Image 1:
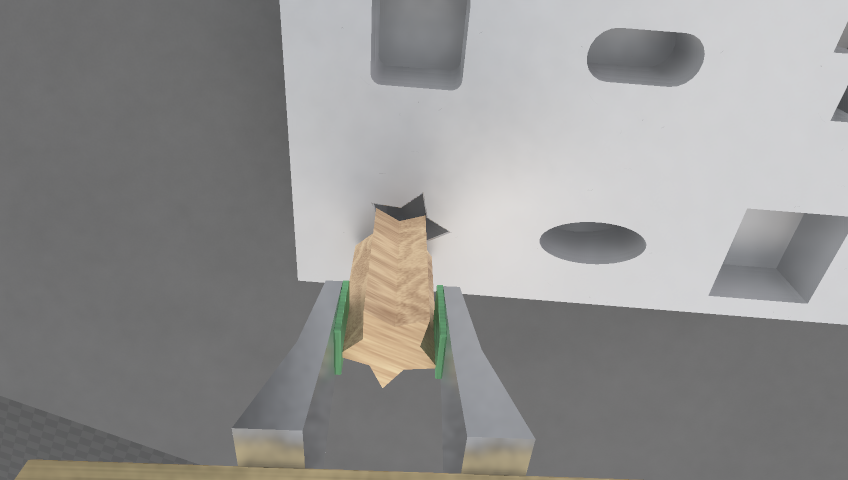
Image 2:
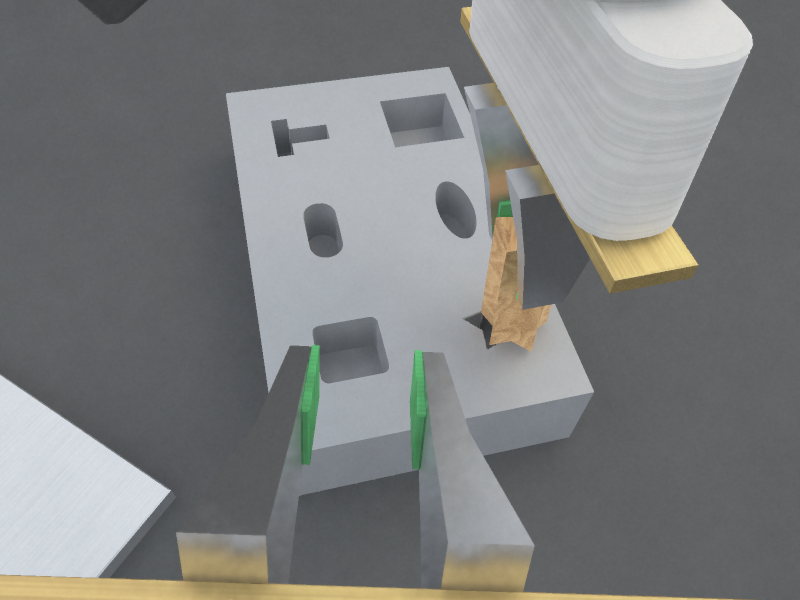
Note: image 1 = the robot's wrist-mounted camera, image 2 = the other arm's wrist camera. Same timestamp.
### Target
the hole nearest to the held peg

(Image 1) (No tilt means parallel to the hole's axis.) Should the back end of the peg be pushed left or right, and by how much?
Left, 3°
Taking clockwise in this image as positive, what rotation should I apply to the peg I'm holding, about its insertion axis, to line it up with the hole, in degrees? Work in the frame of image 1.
-24°
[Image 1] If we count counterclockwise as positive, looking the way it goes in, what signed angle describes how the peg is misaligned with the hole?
-24°
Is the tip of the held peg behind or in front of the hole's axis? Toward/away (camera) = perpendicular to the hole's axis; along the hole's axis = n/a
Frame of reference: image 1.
Behind
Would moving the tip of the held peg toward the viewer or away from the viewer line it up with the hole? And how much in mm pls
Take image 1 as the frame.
Toward, 5.1 mm
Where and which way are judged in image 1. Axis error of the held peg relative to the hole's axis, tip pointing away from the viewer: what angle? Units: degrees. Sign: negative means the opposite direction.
1
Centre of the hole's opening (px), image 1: (406,228)
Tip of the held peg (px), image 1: (395,240)
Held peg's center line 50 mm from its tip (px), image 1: (391,333)
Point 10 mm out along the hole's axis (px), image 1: (404,243)
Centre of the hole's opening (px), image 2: (498,321)
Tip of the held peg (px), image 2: (512,325)
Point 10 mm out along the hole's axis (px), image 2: (502,308)
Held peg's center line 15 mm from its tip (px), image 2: (517,303)
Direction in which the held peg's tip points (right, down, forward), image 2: [0.00, 0.62, 0.78]
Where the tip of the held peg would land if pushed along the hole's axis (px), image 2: (512,326)
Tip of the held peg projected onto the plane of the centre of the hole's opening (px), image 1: (395,239)
